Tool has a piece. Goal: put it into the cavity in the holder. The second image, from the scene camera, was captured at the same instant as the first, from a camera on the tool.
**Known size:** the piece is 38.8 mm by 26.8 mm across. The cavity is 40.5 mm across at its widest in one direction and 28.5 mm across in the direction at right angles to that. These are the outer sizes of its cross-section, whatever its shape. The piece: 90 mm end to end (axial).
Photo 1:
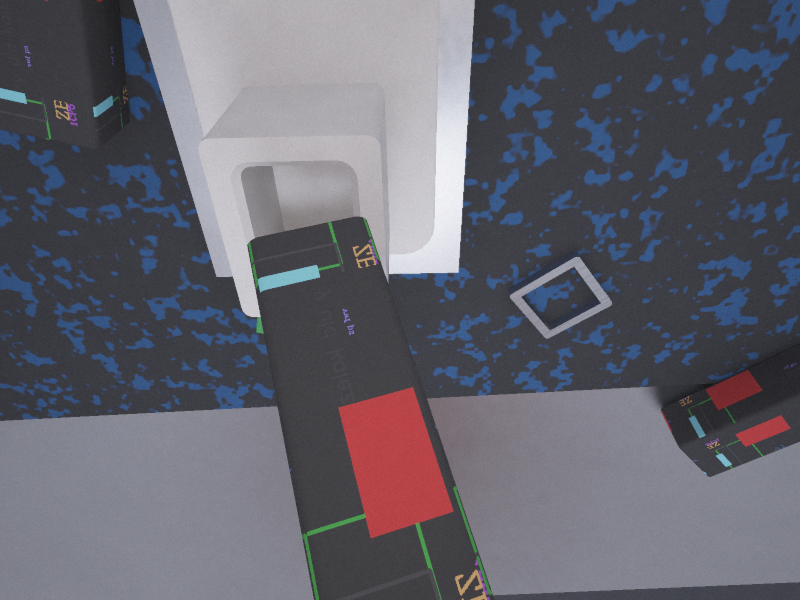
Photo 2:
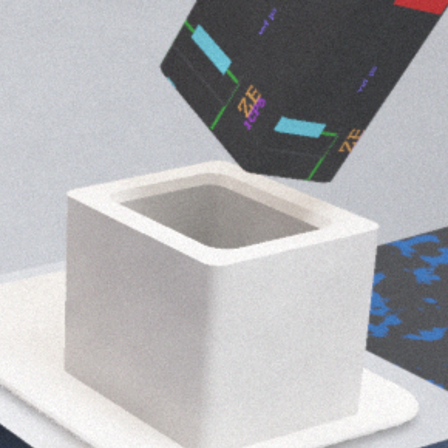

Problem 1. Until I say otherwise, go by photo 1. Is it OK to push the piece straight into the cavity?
No. Swing the piece's tail end 23 degrees left and 16 degrees closer to the camera, pivoting on its tip. Move the piece 5.2 mm left and 2.3 mm farther from the camera. Then guide it straight in.
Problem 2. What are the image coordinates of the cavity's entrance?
(303, 237)
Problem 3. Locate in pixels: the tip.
(315, 272)
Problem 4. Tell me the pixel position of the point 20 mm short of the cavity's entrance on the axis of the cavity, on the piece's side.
(291, 280)
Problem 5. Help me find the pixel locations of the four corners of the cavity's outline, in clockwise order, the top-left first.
(236, 169), (348, 167), (360, 294), (265, 296)
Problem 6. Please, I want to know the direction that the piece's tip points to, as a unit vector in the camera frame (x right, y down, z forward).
[-0.29, -0.84, 0.47]
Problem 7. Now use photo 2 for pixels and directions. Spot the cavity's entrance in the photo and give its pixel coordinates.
(218, 209)
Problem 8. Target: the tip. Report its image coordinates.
(242, 125)
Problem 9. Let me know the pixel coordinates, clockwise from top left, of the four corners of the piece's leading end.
(158, 69), (241, 83), (328, 183), (244, 172)
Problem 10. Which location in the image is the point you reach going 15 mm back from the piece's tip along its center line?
(279, 66)
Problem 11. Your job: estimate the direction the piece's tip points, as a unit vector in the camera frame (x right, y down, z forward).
[-0.40, 0.68, 0.62]
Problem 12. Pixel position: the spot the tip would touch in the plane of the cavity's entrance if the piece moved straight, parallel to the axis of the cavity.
(237, 203)
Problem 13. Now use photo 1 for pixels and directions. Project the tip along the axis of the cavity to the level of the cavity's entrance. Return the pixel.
(323, 235)
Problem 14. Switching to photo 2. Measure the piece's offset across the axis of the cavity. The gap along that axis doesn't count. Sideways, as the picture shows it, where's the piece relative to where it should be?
Too far right
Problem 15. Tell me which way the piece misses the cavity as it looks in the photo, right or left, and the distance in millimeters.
Right, 4.2 millimeters
